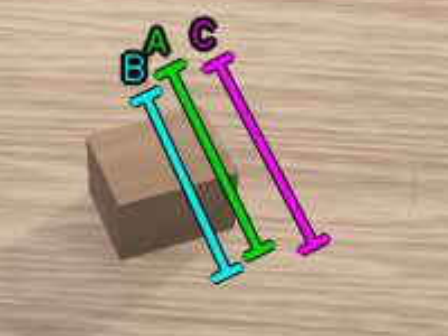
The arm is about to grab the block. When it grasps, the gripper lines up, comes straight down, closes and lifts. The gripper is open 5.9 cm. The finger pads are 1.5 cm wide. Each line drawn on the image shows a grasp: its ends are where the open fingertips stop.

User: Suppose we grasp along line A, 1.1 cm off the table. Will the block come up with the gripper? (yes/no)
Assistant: yes
